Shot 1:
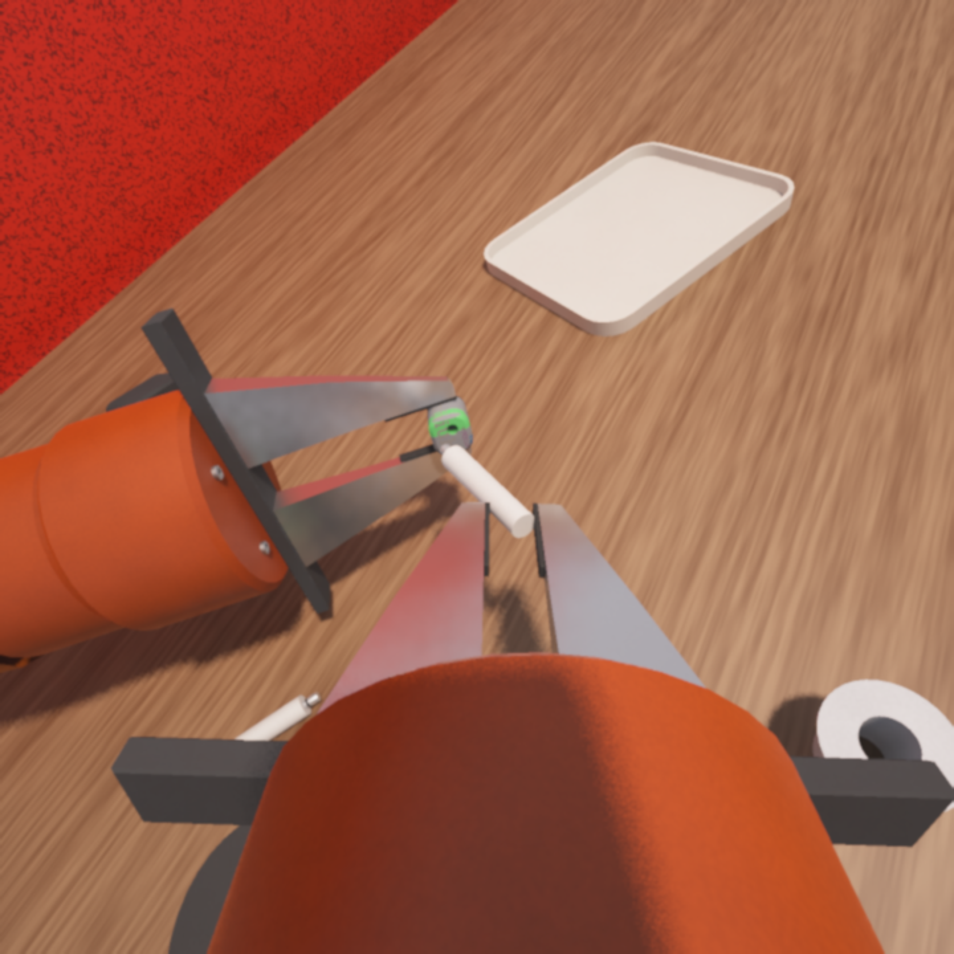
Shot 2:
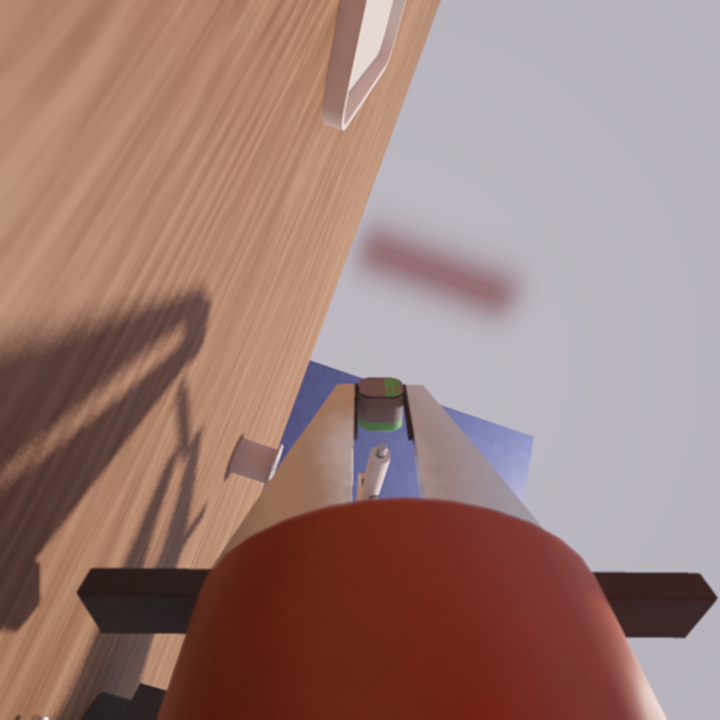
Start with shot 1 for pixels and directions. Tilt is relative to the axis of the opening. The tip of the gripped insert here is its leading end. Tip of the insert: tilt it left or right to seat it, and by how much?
Right by 23°
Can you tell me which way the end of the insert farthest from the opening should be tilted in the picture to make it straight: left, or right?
Left
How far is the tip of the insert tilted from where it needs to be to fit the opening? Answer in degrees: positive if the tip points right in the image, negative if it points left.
-23°
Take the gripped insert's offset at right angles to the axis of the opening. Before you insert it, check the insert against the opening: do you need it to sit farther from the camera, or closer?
Closer
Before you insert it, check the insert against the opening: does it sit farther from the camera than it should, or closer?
Farther
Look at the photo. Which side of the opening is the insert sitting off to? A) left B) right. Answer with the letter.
A
